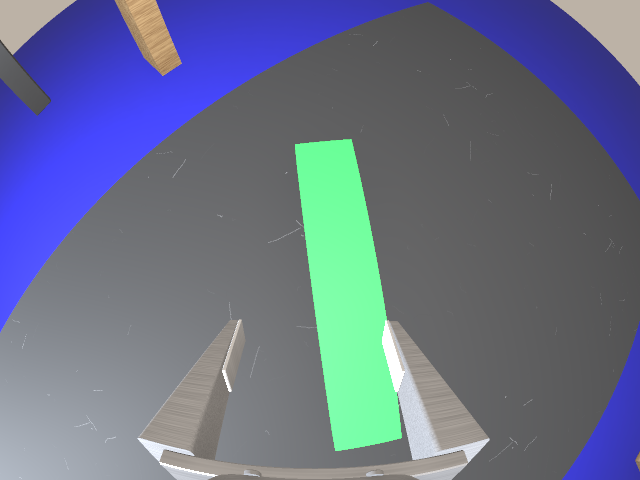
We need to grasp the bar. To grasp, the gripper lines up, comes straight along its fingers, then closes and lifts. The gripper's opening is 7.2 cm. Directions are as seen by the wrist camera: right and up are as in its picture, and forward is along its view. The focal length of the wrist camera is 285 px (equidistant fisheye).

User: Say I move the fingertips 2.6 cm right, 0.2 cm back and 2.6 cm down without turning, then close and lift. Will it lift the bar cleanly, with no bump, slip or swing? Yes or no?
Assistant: No

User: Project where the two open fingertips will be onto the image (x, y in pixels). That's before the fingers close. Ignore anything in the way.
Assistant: (294, 378) and (426, 372)

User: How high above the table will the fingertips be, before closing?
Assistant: 3.4 cm
